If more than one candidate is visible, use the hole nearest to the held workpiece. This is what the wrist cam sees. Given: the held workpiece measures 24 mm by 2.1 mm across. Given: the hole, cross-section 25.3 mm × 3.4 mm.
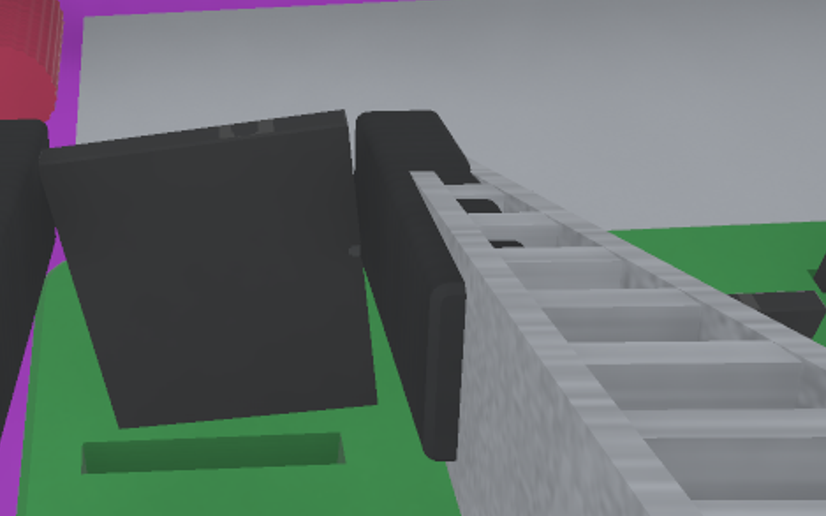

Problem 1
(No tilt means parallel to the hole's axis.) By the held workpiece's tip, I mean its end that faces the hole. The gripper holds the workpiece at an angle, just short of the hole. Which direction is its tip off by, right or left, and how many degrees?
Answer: Right, 8 degrees
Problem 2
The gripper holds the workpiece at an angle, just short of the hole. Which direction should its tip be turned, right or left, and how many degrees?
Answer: Left, 8 degrees
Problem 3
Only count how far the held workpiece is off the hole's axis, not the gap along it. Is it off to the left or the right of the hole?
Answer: right
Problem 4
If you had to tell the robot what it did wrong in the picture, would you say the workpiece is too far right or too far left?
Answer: I'd say it's too far right.
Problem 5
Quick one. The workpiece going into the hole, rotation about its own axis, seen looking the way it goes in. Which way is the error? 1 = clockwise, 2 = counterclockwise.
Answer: 1
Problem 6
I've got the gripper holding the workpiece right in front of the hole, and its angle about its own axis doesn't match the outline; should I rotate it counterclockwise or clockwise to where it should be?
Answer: Rotate it 2° counterclockwise.
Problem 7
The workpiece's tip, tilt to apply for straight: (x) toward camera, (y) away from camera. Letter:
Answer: y
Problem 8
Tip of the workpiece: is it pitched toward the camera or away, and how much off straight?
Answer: Toward, 4°
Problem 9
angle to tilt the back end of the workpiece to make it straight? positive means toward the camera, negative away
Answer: +4°
